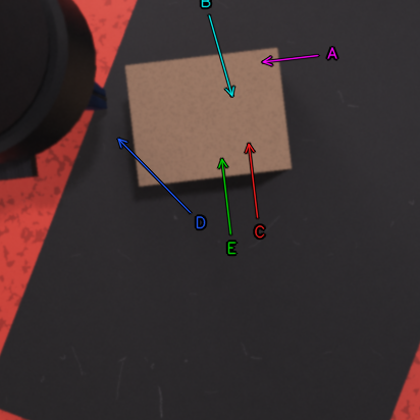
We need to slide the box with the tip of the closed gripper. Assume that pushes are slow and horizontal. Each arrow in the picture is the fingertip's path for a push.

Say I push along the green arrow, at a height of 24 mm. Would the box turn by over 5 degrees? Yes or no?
No
